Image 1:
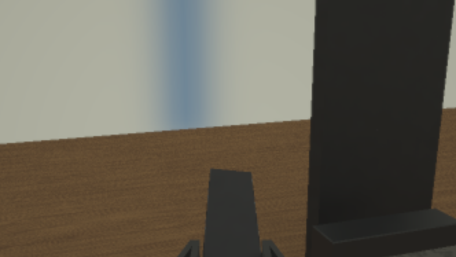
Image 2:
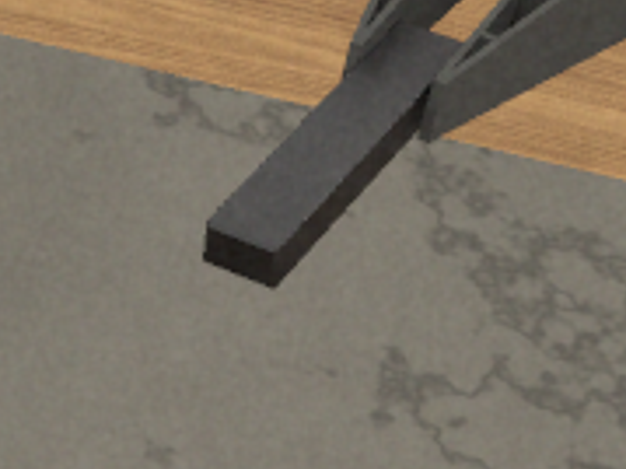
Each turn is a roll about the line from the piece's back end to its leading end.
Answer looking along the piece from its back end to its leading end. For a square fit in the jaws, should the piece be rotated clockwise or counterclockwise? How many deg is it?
6.0° counterclockwise
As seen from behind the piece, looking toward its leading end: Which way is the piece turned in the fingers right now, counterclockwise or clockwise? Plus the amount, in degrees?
6.0° clockwise
